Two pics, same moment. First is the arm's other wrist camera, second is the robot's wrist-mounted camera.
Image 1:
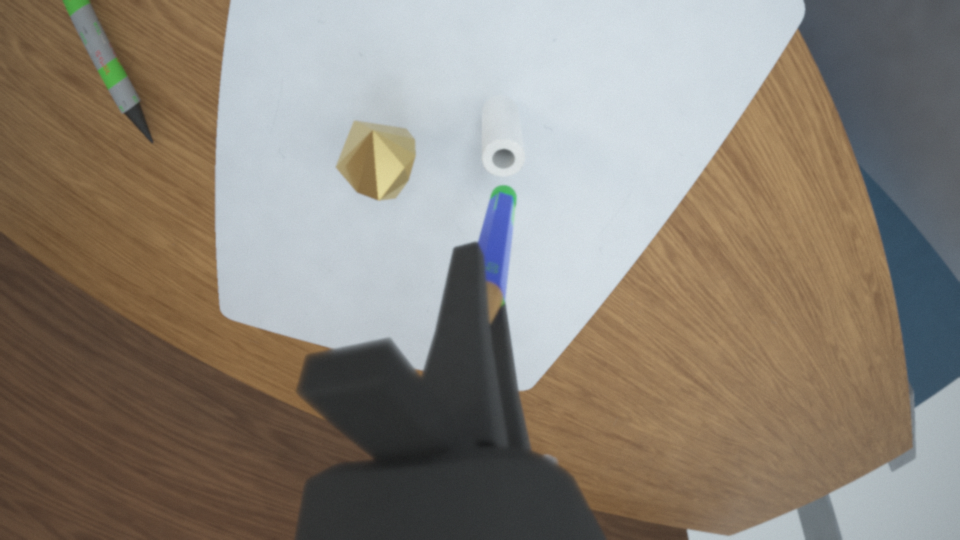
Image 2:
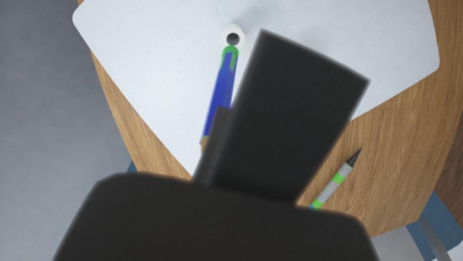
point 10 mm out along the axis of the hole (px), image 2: (233, 40)
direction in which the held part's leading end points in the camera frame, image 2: [0.08, -0.71, 0.70]
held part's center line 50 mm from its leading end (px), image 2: (220, 101)
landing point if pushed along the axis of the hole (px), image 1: (501, 151)
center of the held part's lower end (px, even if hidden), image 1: (503, 196)
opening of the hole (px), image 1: (503, 158)

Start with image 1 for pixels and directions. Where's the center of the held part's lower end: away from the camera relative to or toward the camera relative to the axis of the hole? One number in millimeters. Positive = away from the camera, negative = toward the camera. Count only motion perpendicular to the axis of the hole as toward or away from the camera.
-4

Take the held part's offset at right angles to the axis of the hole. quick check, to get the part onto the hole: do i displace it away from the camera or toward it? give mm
away from the camera, 4 mm
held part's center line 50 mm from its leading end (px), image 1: (493, 252)
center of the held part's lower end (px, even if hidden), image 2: (230, 51)

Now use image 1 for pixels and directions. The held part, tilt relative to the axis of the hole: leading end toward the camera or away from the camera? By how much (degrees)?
away, 16.4°
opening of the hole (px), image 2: (233, 39)
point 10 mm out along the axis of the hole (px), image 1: (504, 170)
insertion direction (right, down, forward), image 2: [-0.01, -0.49, 0.87]
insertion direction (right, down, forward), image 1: [-0.01, -0.68, 0.73]

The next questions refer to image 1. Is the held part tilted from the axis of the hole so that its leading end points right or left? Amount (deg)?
right, 4.4°

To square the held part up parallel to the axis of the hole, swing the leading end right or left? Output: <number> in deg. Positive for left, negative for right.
+4.4
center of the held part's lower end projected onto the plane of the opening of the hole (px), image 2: (231, 44)

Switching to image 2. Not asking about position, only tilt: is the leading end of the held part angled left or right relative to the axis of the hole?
right
